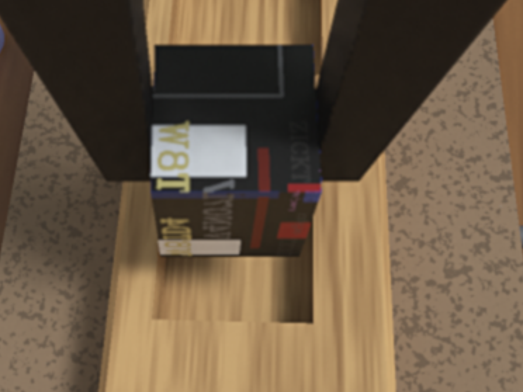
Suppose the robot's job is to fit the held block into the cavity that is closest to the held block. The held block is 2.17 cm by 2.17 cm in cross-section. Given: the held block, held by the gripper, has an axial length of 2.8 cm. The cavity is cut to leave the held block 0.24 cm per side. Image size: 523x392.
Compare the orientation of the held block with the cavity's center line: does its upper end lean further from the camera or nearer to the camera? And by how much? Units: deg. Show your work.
Lower end at (229, 192)
20 mm back along its center line: (233, 140)
If it were straight, that would be at (220, 128)
The difference has a component of 13.7 px nearer to the camera
At about 6.07 px/mm, that's 13.7 / 6.07 = 2.3 mm
Its upper end leans asin(2.3 / 20) = 7° that way, so its lower end points further from the camera
Answer: 7° nearer

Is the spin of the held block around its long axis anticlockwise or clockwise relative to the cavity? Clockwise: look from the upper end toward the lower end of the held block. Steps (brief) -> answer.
Across its lower end, its midline runs from (162, 192) to (296, 192)
Matched to the cavity, that would run from (162, 189) to (296, 196)
So it's rolled about 3° anticlockwise
Answer: Anticlockwise

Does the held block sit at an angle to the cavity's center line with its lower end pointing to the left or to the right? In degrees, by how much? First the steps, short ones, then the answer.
Lower end at (229, 192)
20 mm back along its center line: (233, 140)
If it were straight, that would be at (220, 128)
The difference has a component of 11.1 px to the right
At about 7.12 px/mm, that's 11.1 / 7.12 = 1.6 mm
Its upper end leans asin(1.6 / 20) = 5° that way, so its lower end points to the left
Answer: 5° left

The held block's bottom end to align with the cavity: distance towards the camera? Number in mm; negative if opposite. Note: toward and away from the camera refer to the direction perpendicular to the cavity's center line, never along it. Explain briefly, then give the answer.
Lower end at (229, 192), cavity at (235, 246)
Gap along the axis ≈ 11.8 mm
Pushed straight in, it lands at (233, 224)
Its miss has a component of 22.9 px further from the camera
Scale that way ≈ 5.28 px/mm
Offset = 22.9 / 5.28 = 4.3 mm
Answer: 4.3
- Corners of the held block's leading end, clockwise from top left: (163, 132), (293, 132), (299, 257), (160, 257)
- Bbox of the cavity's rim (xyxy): [151, 177, 313, 323]
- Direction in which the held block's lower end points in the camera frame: [0.00, 0.38, 0.92]
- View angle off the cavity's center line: 24°
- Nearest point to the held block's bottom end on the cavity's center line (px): (230, 217)
